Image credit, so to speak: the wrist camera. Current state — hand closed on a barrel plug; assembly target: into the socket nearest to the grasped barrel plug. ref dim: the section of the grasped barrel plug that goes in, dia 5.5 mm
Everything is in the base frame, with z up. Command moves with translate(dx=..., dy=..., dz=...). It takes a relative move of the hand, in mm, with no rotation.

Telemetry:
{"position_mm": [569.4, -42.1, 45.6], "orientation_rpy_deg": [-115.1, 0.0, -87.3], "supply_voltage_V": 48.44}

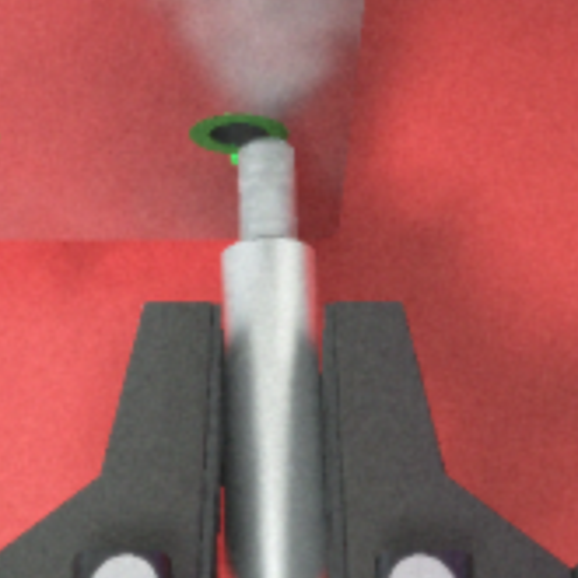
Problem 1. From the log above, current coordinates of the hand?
[569.4, -42.1, 45.6]
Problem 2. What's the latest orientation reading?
[-115.1, 0.0, -87.3]
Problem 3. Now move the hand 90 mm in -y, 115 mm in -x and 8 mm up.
translate(dx=-115.0, dy=-90.0, dz=8.0)
